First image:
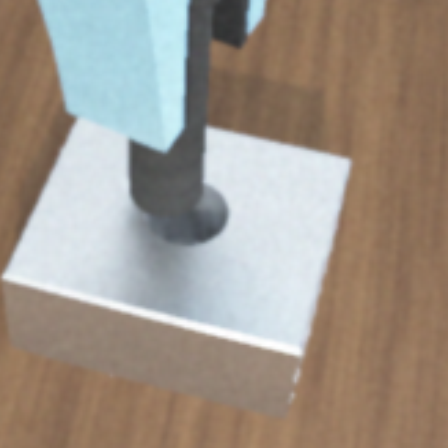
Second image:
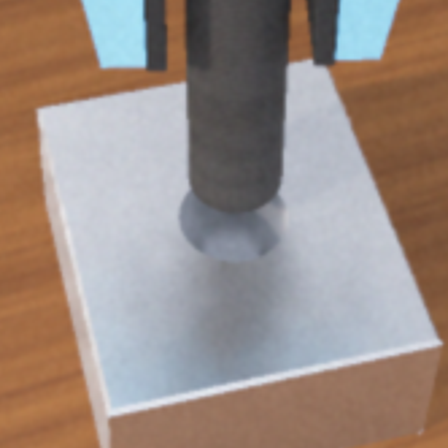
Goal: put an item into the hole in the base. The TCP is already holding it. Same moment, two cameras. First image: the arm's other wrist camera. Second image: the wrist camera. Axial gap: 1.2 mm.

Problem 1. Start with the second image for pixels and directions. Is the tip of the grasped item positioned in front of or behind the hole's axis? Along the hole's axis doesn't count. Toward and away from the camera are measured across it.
Behind
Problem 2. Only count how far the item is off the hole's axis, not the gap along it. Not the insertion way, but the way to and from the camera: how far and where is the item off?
3.4 mm too far from the camera
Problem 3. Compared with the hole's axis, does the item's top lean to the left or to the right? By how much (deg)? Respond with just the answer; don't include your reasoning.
Left, 1°
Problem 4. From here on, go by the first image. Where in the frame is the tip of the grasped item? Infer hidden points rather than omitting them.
(166, 195)
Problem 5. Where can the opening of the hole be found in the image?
(186, 211)
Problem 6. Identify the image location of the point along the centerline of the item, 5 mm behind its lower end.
(166, 171)
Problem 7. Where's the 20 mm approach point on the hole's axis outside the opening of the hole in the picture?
(193, 111)
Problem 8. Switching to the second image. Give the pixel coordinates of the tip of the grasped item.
(235, 184)
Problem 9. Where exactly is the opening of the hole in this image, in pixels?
(233, 216)
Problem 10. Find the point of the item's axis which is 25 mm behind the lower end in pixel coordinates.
(237, 19)
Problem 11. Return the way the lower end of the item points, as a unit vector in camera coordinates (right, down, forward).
[0.01, 0.70, 0.72]
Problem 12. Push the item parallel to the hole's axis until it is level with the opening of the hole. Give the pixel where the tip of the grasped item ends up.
(234, 190)
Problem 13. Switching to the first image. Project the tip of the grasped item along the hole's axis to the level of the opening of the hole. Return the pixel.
(165, 200)
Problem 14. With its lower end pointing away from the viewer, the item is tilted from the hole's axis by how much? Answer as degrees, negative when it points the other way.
1
